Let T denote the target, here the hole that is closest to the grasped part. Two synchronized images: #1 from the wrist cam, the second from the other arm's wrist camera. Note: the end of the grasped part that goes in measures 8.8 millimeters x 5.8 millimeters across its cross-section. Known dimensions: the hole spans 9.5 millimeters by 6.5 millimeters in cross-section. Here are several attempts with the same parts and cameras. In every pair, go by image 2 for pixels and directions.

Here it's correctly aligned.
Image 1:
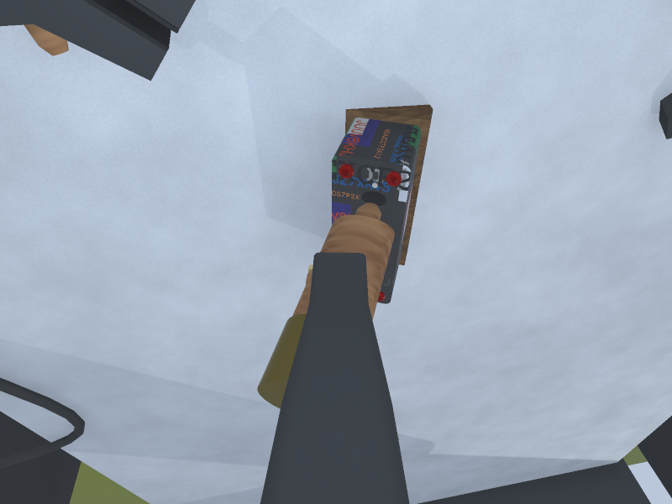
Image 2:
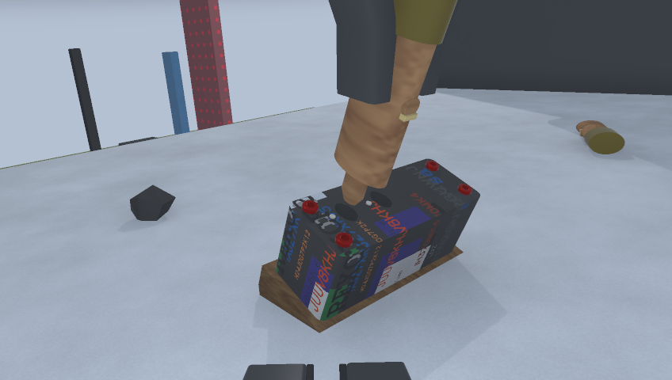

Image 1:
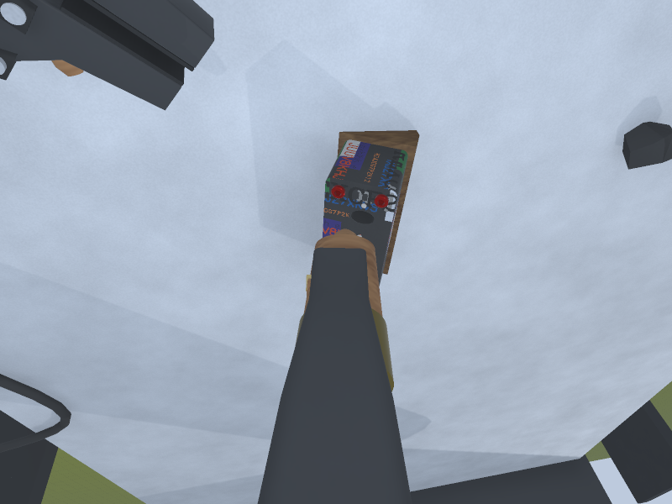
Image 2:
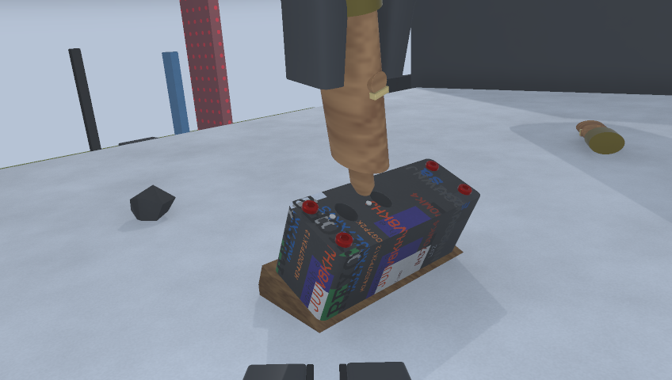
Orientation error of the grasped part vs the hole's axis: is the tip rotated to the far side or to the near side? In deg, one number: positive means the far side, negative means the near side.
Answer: +7
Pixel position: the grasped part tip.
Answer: (363, 191)
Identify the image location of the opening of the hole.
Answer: (346, 211)
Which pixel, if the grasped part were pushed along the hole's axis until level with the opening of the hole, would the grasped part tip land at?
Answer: (354, 219)

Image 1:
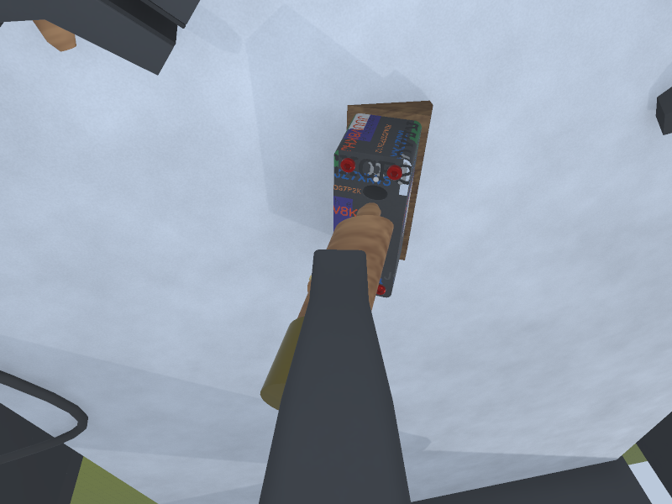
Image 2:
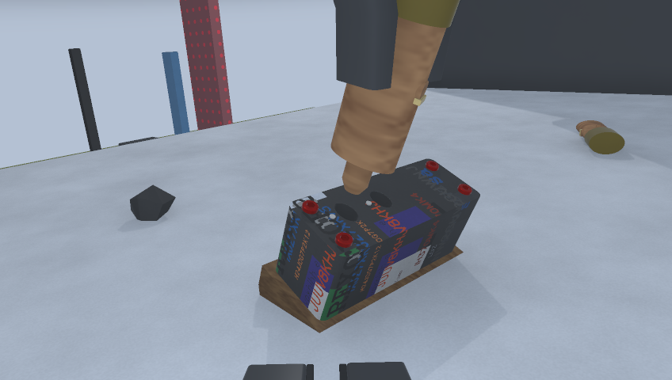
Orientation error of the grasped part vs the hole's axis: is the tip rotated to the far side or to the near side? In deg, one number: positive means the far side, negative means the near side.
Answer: 0
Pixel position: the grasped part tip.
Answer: (352, 190)
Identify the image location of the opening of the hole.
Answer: (346, 211)
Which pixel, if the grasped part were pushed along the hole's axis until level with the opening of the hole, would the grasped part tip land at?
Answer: (345, 211)

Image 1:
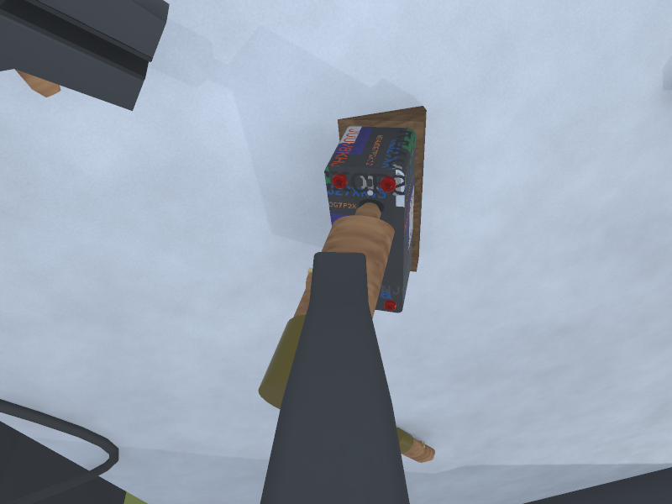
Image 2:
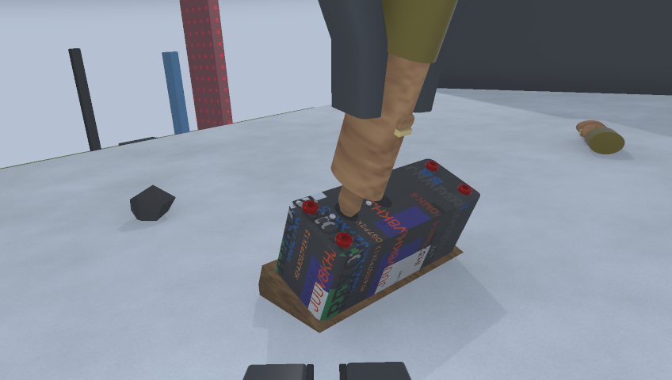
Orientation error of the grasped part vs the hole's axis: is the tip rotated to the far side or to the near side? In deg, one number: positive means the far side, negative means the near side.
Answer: 0
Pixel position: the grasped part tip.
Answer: (346, 211)
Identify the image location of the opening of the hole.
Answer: (346, 211)
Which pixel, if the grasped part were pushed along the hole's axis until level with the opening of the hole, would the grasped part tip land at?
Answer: (346, 212)
